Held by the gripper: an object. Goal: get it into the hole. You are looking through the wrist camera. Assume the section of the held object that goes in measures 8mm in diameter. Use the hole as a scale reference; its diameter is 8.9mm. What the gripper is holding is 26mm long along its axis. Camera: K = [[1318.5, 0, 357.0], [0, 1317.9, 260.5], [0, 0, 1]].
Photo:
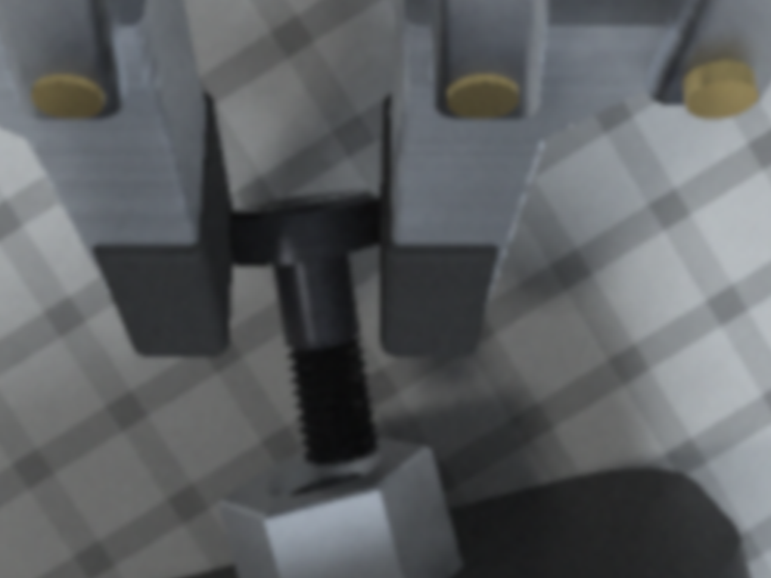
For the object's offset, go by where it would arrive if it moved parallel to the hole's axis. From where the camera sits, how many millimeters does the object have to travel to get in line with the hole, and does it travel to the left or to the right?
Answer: 2.3 mm, to the left

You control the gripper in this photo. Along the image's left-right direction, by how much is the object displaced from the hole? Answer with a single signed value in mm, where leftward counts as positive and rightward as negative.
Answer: -2.3 mm

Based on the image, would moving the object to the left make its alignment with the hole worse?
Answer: No

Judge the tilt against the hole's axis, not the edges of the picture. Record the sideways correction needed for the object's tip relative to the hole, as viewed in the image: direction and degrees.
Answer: Right, 6°

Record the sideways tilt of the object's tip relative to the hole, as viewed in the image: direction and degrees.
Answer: Left, 6°
